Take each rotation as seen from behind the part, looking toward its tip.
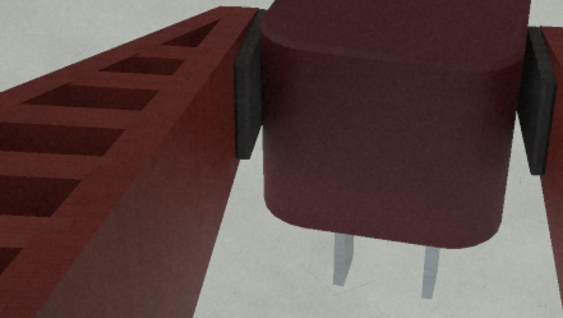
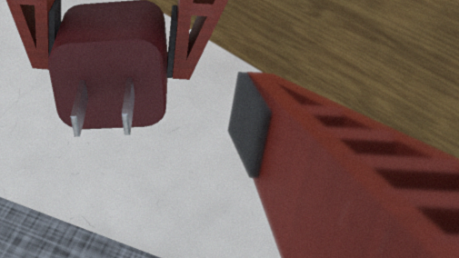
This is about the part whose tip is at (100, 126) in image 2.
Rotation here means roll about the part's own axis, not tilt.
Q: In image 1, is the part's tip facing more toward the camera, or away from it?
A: away

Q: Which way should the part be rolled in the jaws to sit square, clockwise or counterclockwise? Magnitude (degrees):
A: counterclockwise, 8.4°

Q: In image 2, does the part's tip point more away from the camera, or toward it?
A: toward
